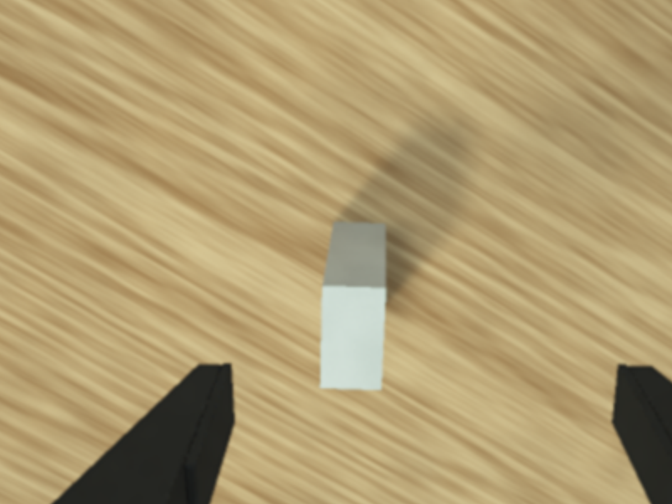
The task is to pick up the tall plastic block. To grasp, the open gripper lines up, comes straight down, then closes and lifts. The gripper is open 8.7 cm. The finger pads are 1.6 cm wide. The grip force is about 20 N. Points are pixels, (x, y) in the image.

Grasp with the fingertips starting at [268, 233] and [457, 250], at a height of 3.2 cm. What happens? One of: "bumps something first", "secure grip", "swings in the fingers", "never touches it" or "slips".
secure grip
